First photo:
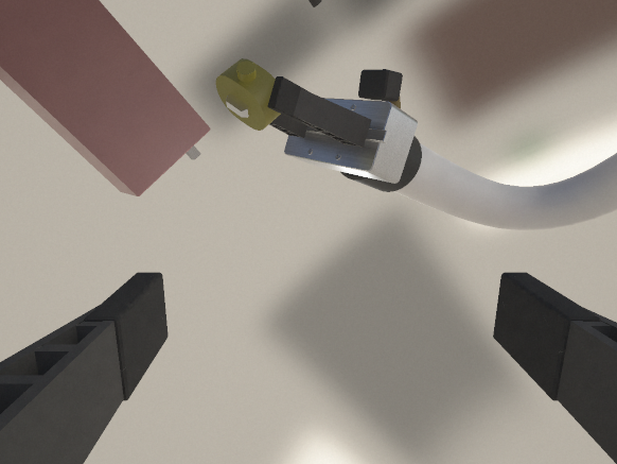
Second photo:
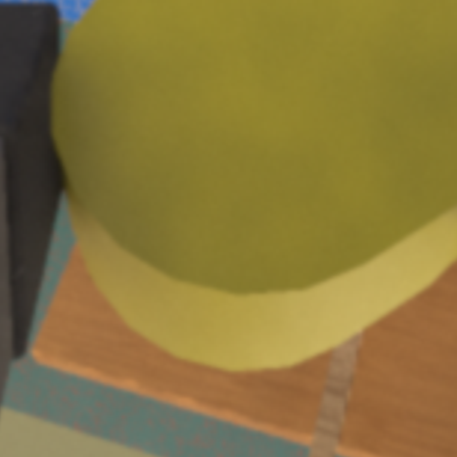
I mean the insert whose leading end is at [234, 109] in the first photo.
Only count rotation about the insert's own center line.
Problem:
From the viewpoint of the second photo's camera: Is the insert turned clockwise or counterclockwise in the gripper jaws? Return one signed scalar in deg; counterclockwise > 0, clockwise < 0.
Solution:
32
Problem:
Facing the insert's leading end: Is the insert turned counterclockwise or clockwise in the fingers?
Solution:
clockwise
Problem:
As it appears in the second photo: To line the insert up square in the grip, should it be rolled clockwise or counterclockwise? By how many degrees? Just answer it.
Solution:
32° clockwise
